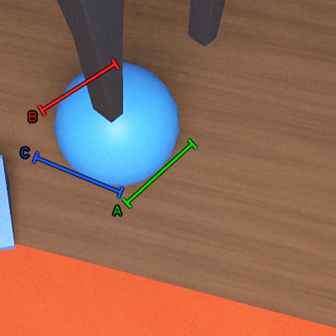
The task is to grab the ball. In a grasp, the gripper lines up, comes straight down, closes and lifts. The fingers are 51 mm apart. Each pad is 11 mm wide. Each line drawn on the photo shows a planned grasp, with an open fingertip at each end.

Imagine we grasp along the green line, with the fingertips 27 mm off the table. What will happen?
A finger catches its edge, and pushes it aside.
